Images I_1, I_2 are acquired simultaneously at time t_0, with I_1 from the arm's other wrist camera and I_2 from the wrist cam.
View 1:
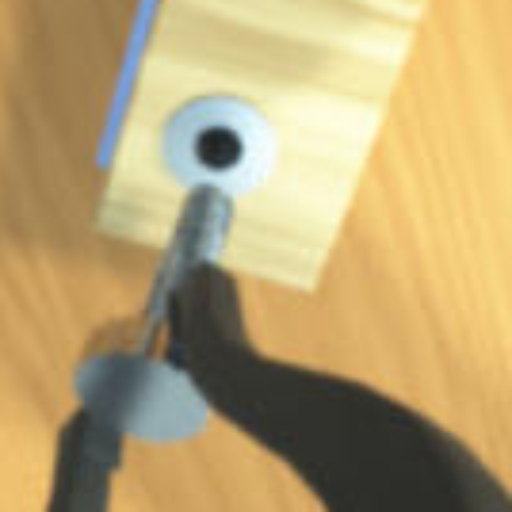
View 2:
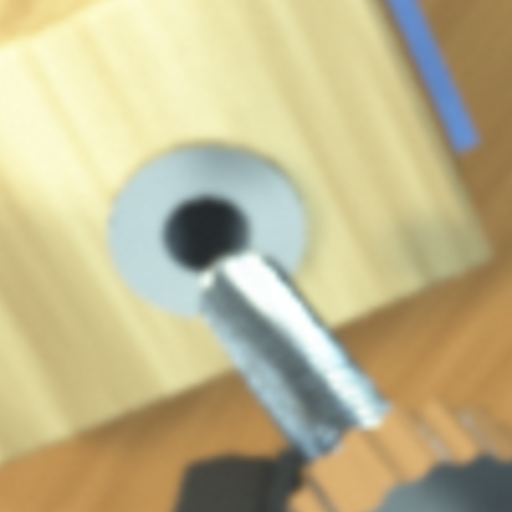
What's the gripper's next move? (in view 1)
Swing the grasped fastener's back end 8 degrees right and 15 degrees towards the camera, pivoting on its tip. Shift the grasped fastener 3 mm towards the camera. Then guide it straight in.
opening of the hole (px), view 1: x=218, y=148
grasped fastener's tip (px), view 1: x=211, y=201
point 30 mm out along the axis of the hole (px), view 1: x=205, y=245
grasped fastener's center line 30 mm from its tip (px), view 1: x=159, y=346
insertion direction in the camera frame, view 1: [0.11, -0.42, 0.90]
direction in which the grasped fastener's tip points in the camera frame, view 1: [0.27, -0.61, 0.74]
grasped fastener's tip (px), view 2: x=241, y=290
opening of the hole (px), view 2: x=207, y=235
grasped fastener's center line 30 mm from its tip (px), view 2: x=389, y=492
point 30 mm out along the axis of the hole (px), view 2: x=223, y=434
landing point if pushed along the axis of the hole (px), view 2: x=233, y=218
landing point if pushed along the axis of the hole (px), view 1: x=216, y=164

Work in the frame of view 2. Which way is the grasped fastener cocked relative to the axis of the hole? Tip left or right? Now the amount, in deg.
left, 17 degrees
